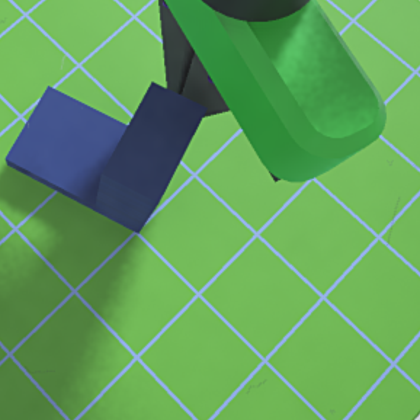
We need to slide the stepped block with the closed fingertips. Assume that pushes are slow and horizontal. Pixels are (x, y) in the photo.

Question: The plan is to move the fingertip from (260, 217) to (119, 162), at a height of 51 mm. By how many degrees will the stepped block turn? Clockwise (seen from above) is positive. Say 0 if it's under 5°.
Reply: 17
